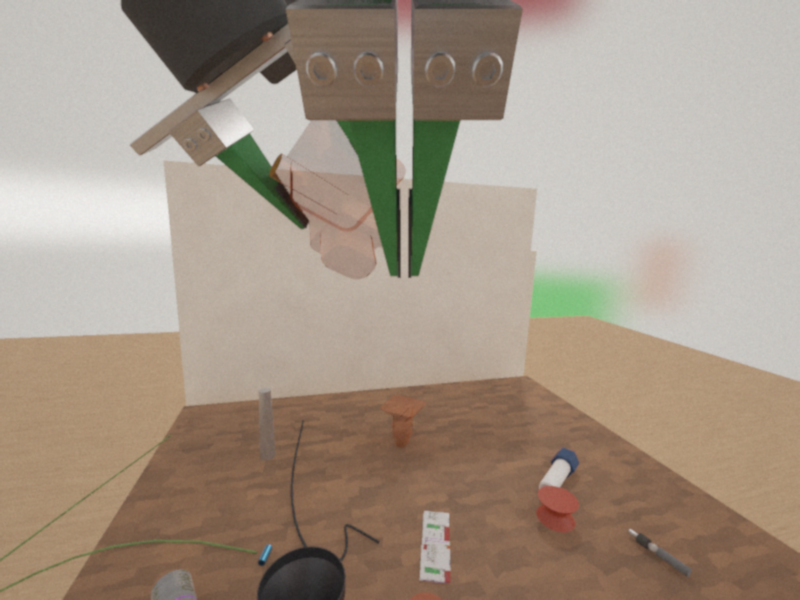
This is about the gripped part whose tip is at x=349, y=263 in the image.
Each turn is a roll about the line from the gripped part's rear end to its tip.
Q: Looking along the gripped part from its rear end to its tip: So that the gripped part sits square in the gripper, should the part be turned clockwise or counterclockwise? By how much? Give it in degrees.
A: counterclockwise, 20°
